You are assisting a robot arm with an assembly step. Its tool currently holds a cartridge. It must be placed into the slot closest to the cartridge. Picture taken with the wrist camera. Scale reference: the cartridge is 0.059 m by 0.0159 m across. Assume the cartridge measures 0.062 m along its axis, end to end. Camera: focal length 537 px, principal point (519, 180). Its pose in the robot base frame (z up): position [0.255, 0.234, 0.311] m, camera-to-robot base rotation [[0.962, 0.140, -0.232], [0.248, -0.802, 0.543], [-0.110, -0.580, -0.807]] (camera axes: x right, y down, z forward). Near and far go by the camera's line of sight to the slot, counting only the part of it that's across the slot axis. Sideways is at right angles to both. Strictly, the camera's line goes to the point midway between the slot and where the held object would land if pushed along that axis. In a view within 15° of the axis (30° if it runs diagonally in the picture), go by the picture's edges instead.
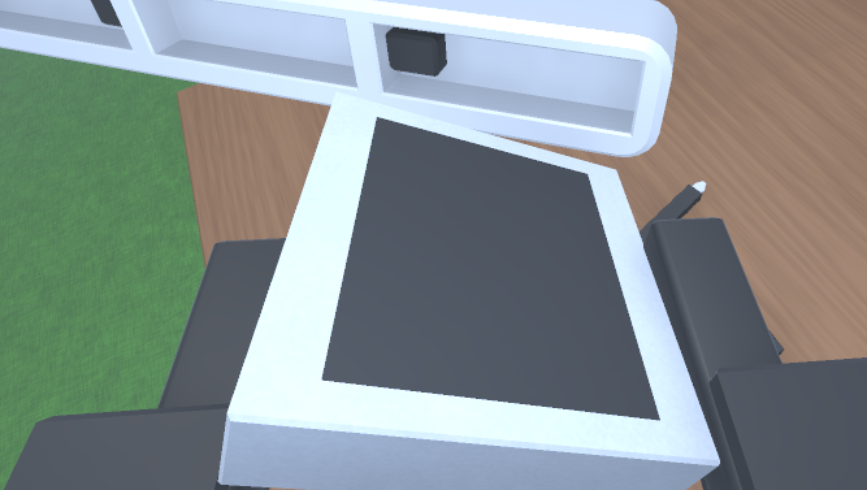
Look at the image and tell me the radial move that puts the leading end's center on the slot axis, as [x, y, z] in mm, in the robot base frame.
[0.2, 2.7, 9.0]
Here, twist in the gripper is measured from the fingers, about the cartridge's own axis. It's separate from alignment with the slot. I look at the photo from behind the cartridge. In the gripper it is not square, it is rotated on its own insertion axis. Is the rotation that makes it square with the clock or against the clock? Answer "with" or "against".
against
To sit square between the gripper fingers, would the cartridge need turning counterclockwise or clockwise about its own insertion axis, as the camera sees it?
Counterclockwise
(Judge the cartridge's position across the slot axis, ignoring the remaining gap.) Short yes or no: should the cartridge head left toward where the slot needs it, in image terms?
Yes
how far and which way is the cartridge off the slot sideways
5 mm right
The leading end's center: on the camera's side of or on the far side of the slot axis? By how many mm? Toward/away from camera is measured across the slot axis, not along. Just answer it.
8 mm to the far side
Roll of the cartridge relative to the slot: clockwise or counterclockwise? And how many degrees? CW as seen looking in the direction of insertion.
21° clockwise
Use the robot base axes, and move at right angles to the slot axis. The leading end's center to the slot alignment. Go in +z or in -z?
+z
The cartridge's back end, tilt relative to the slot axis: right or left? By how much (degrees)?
19° right
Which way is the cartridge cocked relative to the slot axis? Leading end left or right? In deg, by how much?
19° left
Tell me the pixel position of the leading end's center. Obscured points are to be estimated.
(474, 162)
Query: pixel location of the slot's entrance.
(500, 79)
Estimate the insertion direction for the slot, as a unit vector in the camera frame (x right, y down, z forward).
[0.27, -0.60, 0.75]
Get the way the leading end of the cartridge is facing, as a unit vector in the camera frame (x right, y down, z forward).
[-0.09, -0.64, 0.77]
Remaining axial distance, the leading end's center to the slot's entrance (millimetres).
19 mm
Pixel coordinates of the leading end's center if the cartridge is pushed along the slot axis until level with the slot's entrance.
(501, 115)
